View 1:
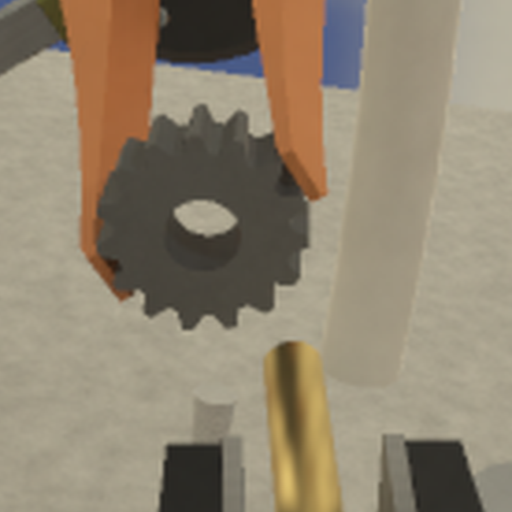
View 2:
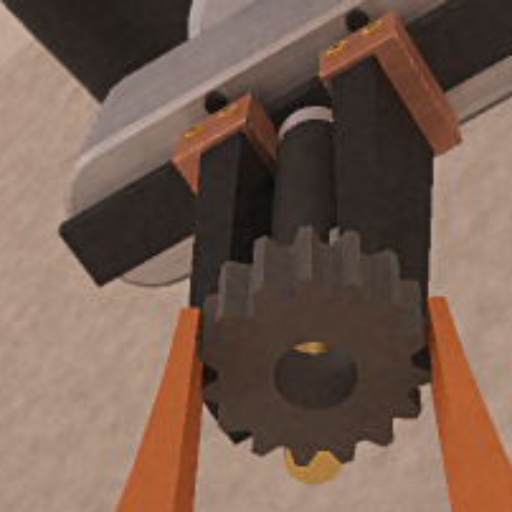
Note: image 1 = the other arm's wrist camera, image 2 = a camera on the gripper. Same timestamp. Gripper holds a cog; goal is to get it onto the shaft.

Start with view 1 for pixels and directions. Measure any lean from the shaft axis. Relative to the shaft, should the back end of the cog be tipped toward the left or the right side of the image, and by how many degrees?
Toward the left side, 4 degrees
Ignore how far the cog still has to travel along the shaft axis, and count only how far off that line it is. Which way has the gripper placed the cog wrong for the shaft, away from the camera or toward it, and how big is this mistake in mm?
Toward the camera, 18 mm.
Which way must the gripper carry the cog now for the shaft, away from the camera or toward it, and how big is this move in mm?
Away from the camera, 18 mm.
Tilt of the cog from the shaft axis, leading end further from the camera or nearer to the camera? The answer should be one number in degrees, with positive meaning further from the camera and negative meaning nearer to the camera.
-8
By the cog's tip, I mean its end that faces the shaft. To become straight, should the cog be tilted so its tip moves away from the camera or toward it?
It should be tilted so its tip moves away from the camera.
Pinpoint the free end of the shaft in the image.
(292, 364)
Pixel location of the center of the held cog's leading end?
(201, 236)
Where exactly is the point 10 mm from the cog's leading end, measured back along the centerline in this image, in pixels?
(207, 204)
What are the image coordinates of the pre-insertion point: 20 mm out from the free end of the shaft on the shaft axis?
(282, 276)
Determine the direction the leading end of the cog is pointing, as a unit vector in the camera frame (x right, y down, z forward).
[-0.04, 0.43, -0.90]
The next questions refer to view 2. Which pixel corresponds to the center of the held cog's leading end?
(315, 320)
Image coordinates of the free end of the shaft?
(314, 458)
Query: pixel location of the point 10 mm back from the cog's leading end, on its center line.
(315, 371)
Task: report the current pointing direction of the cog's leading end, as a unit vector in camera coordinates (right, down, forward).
[-0.07, -0.53, 0.85]
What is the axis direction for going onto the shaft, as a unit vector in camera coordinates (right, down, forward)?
[-0.07, -0.38, 0.92]
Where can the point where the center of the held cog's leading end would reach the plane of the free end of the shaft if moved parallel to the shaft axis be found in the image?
(315, 308)
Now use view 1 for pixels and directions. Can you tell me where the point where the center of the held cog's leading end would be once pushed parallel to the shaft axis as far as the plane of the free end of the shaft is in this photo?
(202, 251)
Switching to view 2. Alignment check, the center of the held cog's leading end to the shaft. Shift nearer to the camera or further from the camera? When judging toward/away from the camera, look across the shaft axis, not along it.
further
